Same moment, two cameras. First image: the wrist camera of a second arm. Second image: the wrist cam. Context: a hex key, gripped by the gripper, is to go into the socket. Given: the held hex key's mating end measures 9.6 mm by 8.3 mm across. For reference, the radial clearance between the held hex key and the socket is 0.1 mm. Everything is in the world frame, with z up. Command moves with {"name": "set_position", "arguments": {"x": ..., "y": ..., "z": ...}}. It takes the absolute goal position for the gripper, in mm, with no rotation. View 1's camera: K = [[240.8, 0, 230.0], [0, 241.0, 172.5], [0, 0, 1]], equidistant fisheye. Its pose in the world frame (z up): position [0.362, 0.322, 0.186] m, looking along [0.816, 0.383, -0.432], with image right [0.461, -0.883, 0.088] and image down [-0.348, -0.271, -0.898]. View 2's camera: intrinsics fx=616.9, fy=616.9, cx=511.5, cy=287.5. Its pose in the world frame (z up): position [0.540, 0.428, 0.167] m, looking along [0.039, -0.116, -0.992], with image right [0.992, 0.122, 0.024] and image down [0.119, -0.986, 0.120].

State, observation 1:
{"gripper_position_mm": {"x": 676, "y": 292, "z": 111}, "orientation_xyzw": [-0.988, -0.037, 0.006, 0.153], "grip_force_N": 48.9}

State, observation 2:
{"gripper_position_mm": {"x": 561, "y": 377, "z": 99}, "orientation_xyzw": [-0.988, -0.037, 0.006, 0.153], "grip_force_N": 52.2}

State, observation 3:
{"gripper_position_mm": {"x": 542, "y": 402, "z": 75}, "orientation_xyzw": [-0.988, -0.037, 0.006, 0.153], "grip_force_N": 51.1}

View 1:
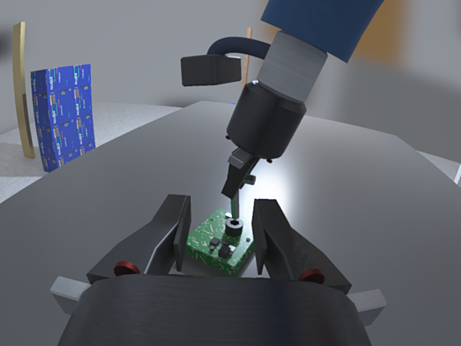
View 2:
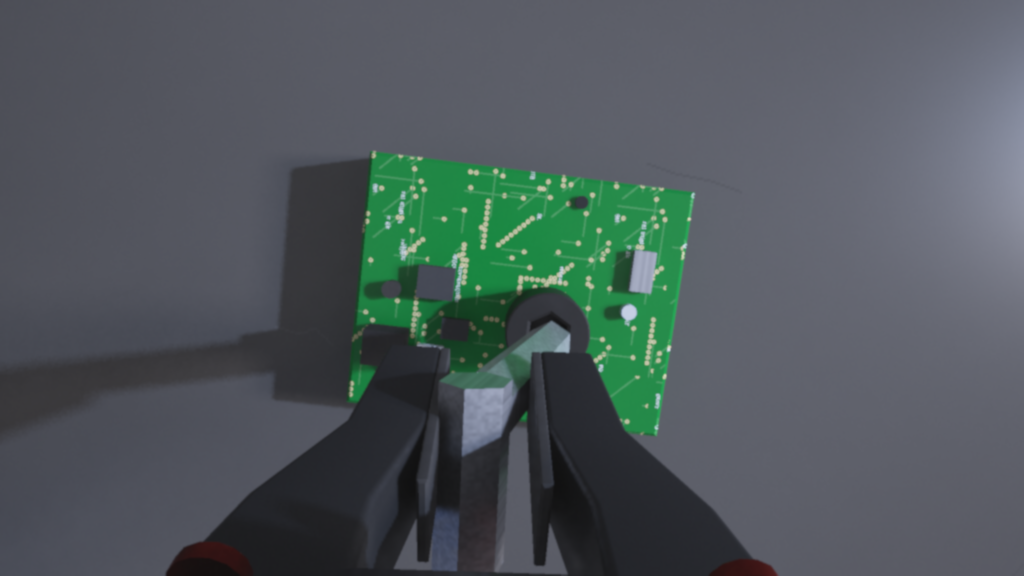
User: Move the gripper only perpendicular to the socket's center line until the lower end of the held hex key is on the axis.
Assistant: {"name": "set_position", "arguments": {"x": 542, "y": 402, "z": 75}}

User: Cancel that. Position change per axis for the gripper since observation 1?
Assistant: {"x": -134, "y": 110, "z": -36}
